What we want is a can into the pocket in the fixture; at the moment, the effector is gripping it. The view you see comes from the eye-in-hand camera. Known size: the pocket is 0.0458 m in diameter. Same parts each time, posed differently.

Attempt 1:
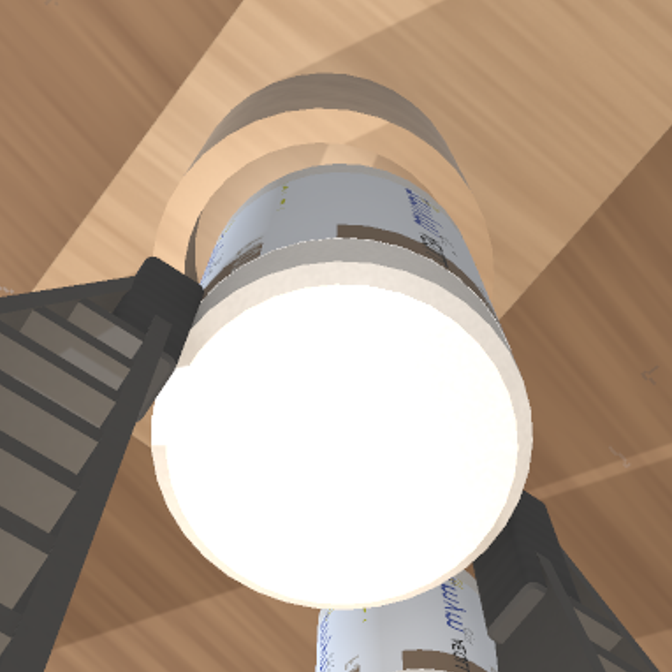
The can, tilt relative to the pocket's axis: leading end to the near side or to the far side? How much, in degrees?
0 degrees
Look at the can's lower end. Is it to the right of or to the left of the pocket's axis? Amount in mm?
3 mm right
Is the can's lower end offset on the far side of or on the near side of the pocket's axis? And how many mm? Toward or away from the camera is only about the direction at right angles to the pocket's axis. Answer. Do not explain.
2 mm to the far side
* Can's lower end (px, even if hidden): (340, 294)
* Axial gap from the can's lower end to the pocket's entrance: 2 mm

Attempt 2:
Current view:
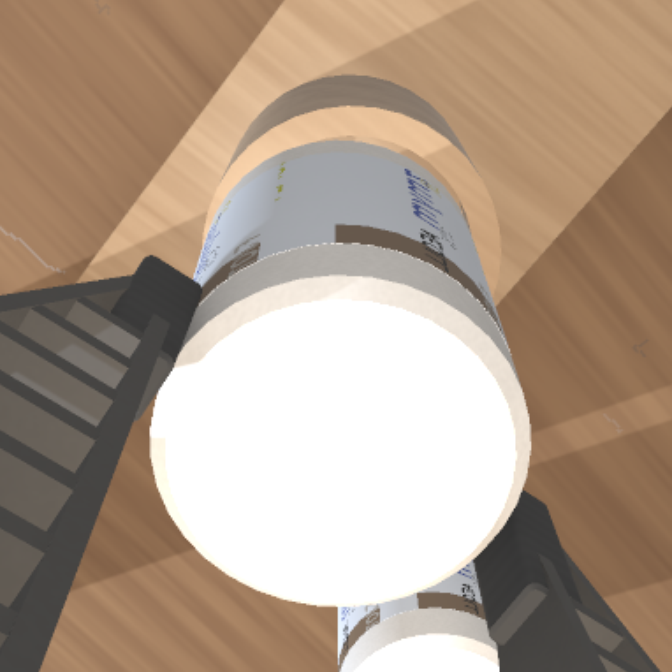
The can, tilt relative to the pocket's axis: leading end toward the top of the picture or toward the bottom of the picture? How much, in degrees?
5 degrees up
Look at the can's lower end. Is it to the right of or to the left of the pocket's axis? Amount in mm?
2 mm left
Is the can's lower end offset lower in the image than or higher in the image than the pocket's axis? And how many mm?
6 mm higher
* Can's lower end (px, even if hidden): (339, 270)
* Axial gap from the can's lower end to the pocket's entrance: 30 mm

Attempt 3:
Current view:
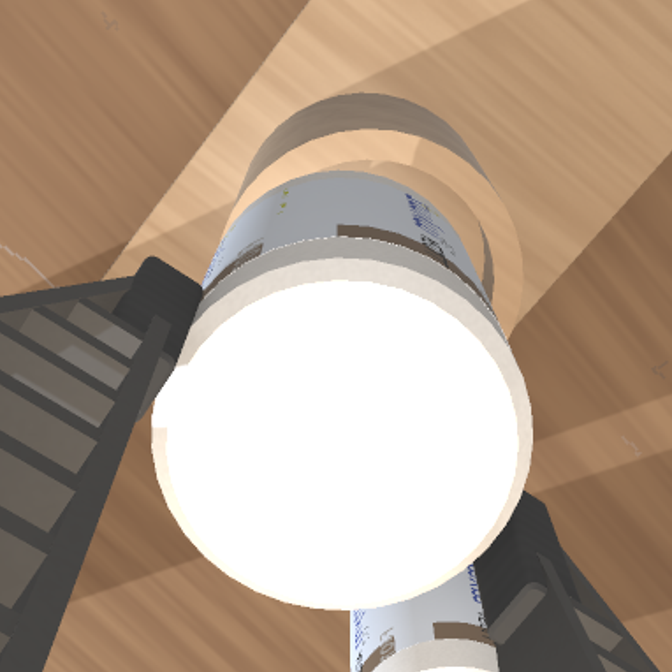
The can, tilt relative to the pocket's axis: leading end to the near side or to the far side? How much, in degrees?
1 degree to the far side
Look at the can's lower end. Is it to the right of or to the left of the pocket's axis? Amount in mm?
5 mm left
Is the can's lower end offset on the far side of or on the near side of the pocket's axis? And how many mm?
4 mm to the near side
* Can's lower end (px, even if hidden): (341, 301)
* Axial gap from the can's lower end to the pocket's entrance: 22 mm

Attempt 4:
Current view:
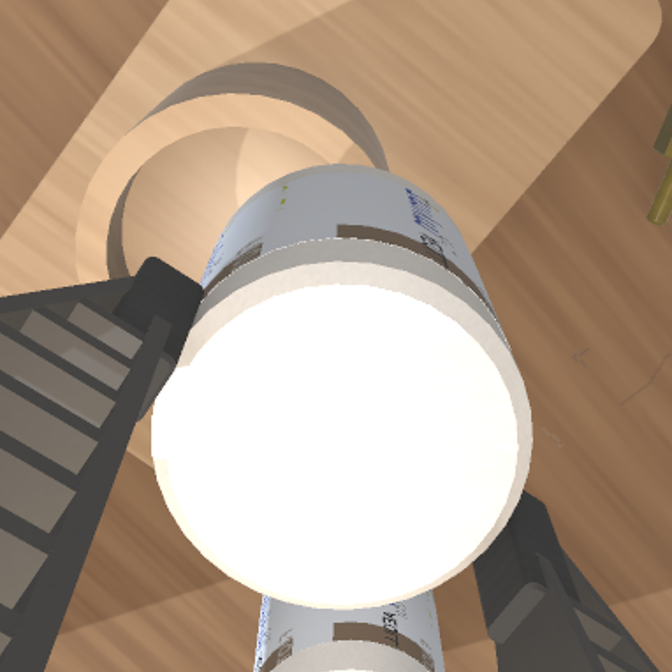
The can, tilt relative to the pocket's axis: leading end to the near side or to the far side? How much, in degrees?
0 degrees
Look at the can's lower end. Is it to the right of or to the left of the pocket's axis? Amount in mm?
18 mm right
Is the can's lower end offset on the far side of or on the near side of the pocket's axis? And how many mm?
0 mm
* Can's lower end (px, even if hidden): (340, 294)
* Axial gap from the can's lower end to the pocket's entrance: 10 mm

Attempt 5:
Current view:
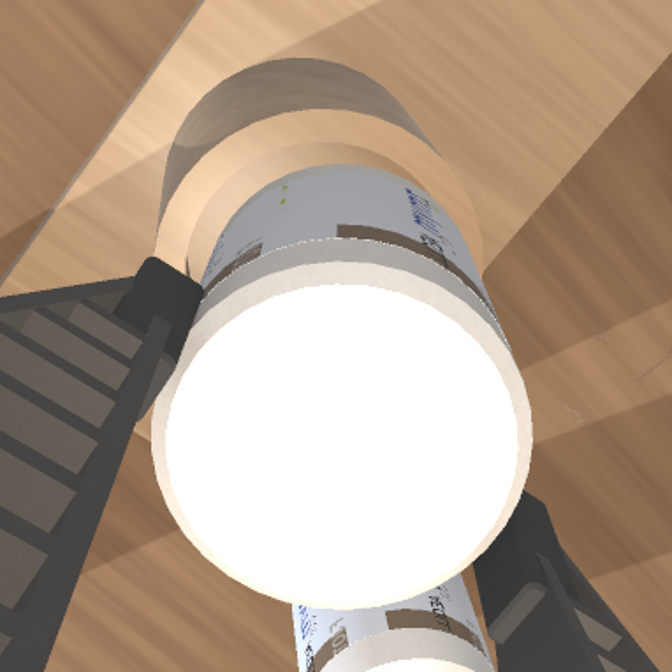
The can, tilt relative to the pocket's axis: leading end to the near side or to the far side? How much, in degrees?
5 degrees to the far side
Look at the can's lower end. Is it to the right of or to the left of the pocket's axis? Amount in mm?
2 mm right
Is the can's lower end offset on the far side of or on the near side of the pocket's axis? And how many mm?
1 mm to the far side
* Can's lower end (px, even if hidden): (340, 294)
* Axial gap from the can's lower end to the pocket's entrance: 8 mm
